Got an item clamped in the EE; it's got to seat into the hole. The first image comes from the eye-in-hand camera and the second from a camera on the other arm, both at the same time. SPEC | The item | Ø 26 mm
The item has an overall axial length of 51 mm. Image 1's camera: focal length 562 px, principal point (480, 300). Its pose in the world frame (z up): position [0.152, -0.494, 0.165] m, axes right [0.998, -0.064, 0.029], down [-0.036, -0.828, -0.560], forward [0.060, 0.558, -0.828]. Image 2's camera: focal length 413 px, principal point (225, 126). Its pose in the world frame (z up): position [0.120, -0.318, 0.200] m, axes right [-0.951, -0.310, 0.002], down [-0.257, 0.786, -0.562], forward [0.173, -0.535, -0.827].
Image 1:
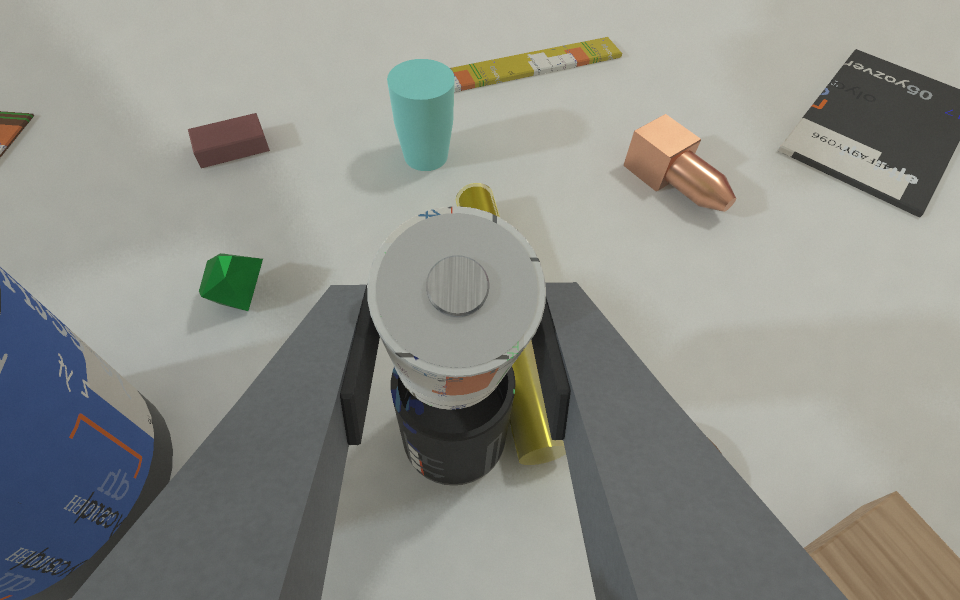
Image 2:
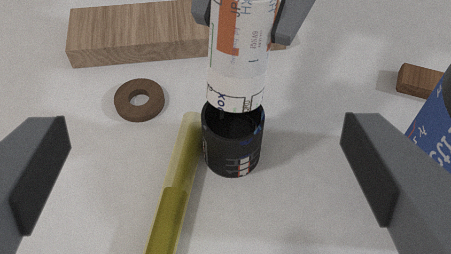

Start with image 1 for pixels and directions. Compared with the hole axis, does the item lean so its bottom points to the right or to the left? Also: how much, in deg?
1° left
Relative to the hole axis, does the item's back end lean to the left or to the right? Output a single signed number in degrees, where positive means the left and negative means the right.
-1
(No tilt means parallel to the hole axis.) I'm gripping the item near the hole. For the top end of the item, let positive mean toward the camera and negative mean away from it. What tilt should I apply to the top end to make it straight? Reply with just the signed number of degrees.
-18
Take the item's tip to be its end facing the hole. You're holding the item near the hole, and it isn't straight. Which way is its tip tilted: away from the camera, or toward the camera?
away
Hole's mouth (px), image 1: (453, 380)
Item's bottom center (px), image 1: (451, 352)
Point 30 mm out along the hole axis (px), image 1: (451, 316)
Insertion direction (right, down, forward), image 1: [-0.03, 0.56, 0.83]
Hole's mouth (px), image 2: (232, 114)
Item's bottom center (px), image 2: (234, 96)
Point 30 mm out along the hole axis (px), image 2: (234, 73)
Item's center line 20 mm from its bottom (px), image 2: (238, 57)
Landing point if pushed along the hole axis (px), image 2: (233, 115)
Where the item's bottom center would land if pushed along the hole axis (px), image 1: (452, 380)
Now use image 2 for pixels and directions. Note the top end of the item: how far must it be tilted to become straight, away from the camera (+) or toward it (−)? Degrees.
-18°
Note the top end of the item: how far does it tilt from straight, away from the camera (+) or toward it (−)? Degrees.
18°
